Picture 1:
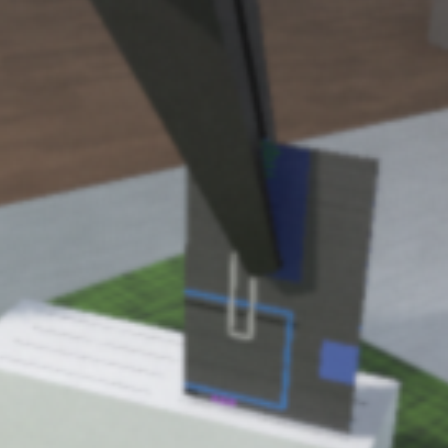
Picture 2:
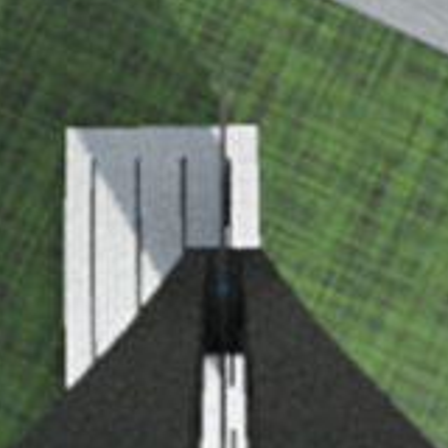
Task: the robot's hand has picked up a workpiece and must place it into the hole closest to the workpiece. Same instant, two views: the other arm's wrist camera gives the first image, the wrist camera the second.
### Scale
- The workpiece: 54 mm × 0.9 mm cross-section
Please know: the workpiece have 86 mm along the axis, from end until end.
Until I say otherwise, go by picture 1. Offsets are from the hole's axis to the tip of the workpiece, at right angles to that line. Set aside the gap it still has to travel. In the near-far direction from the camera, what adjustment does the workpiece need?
Move it nearer the camera.
